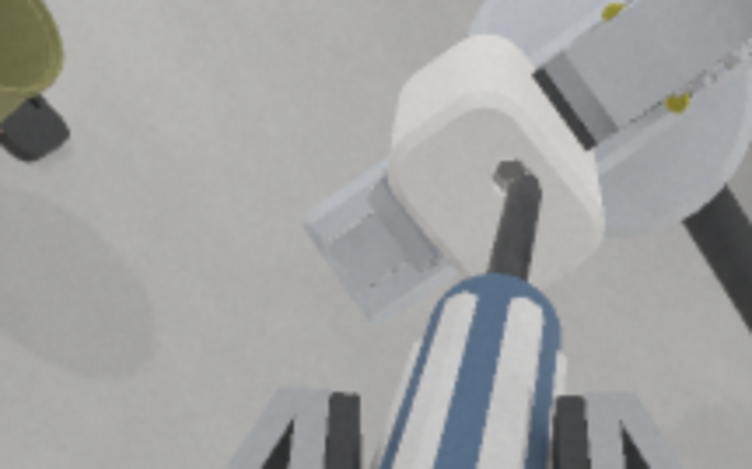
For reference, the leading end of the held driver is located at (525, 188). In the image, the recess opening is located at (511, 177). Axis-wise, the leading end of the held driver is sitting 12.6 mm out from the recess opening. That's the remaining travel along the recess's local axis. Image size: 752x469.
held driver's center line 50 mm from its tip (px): (500, 310)
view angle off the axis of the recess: 21.3°
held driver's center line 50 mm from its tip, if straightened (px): (534, 371)
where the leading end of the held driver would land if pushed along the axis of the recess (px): (523, 154)
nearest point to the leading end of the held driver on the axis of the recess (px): (512, 213)

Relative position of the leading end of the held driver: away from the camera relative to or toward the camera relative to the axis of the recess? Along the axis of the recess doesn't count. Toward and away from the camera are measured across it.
toward

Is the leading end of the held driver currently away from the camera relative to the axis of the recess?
no

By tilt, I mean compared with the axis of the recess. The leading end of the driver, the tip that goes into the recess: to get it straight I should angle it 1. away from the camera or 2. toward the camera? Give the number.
2

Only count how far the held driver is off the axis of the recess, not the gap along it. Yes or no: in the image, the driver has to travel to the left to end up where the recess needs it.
Yes

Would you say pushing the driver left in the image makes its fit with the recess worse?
No

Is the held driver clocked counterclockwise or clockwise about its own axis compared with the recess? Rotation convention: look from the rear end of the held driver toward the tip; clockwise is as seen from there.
clockwise
